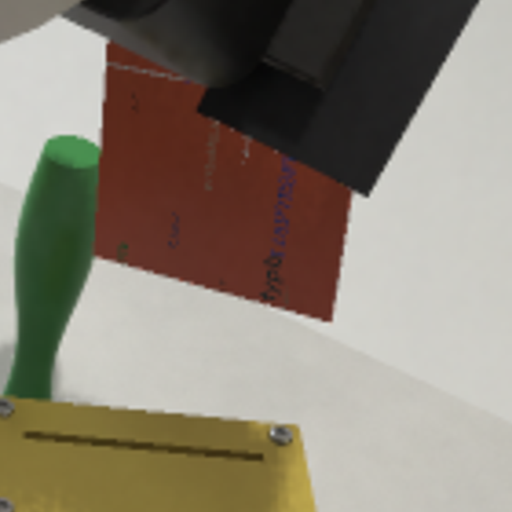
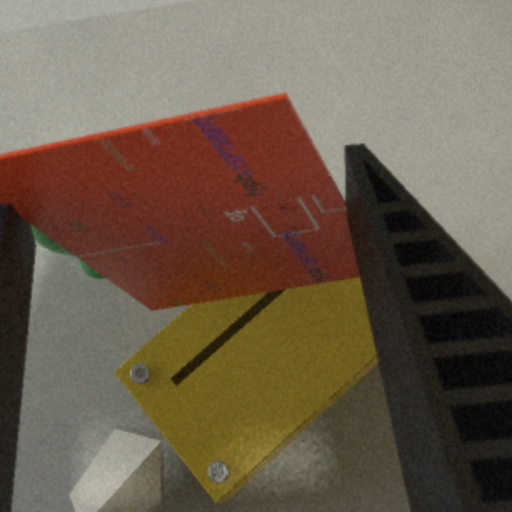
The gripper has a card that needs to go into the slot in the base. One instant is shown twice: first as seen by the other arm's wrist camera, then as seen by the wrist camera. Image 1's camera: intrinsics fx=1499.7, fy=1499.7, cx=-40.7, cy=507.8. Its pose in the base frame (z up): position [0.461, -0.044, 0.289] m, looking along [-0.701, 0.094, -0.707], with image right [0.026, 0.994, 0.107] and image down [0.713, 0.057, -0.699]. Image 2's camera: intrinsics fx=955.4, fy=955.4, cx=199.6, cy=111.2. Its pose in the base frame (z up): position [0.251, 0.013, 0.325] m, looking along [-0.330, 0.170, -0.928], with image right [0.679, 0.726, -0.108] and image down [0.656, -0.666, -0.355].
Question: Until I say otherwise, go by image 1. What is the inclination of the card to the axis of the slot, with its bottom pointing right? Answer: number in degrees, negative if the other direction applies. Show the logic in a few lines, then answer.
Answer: Bottom at [207, 288]
30 mm back along its center line: [223, 144]
If it were straight, that would be at [243, 160]
The difference has a component of 23.3 px left
At about 5.27 px/mm, that's 23.3 / 5.27 = 4.4 mm
Its top leans asin(4.4 / 30) = 8° that way, so its bottom points right
Final answer: 8
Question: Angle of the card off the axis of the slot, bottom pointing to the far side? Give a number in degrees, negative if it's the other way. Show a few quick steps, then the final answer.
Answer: If it were straight, the card would be seen about 55° from end-on
It's seen about 66° from end-on
Its top leans 66 - 55 = 11° to the far side, so its bottom points to the near side
Final answer: -11
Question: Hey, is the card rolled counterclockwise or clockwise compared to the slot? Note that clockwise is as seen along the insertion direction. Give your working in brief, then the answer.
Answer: Across its bottom, its midline runs from [99, 257] to [324, 320]
Matched to the slot, that would run from [81, 285] to [333, 290]
So it's rolled about 35° clockwise
Final answer: clockwise
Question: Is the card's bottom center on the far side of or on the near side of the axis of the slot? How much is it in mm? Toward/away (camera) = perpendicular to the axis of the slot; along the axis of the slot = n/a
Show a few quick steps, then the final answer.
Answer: Bottom at [207, 288], slot at [144, 446]
Gap along the axis ≈ 50.2 mm
Pushed straight in, it lands at [158, 465]
Its miss has a component of 14.9 px to the near side
Scale that way ≈ 2.91 px/mm
Offset = 14.9 / 2.91 = 5.1 mm
Final answer: near side, 5.1 mm
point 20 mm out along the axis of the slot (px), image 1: [162, 380]
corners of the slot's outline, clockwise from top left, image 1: [24, 430], [263, 454], [264, 461], [24, 438]
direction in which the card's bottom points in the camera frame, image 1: [-0.01, 0.84, 0.54]
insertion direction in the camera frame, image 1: [-0.11, 0.70, 0.71]
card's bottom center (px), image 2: [263, 291]
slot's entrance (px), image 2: [250, 314]
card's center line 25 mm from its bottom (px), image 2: [231, 257]
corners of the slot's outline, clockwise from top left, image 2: [170, 378], [321, 244], [328, 251], [176, 386]
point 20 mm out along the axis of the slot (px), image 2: [245, 301]
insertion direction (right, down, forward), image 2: [0.11, 0.36, 0.93]
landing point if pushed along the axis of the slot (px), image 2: [272, 324]
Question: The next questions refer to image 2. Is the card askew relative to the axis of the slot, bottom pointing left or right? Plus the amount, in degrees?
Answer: right, 12°
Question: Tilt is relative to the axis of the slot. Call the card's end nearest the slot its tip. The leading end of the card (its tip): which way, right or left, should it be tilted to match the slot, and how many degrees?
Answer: Left, 12°
